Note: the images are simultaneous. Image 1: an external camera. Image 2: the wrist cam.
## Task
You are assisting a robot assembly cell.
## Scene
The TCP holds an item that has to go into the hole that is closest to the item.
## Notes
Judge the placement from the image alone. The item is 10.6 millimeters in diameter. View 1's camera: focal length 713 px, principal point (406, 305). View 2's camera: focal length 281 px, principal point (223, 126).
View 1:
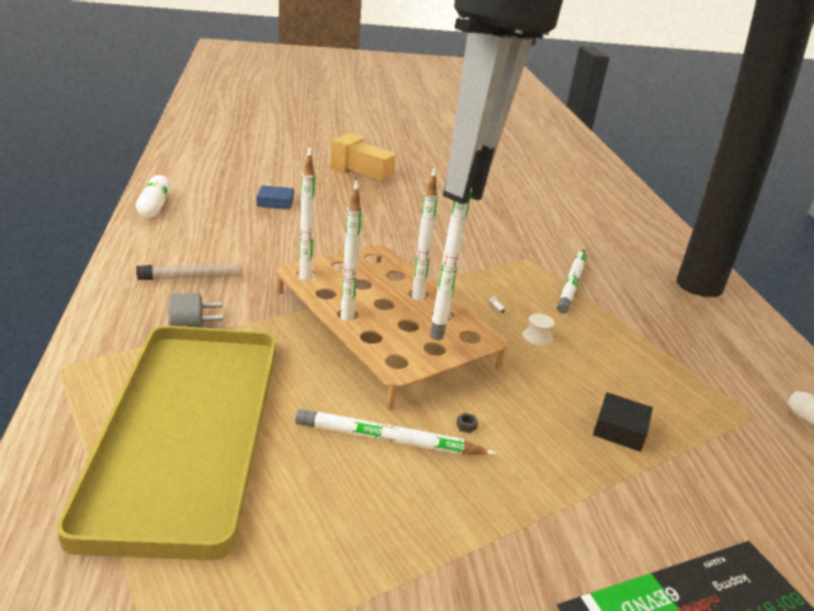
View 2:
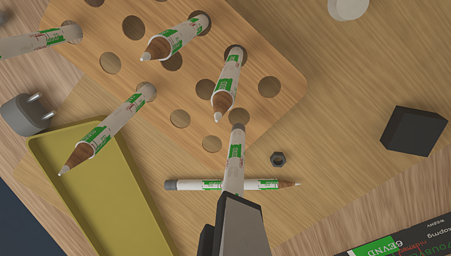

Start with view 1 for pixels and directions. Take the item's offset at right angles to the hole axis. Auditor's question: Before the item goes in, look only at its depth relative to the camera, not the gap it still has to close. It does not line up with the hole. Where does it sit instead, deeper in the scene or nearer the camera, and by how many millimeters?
Nearer the camera, 3.8 mm
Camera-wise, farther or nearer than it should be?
Nearer
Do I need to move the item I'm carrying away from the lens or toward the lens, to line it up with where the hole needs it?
I need to move it away from the lens.
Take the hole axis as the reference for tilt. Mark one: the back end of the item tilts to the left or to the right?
right
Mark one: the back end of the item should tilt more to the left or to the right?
left
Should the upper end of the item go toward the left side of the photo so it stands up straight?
Yes
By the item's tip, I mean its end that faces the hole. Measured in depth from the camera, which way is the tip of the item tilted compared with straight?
Toward the camera
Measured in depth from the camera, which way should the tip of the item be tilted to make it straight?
Away from the camera
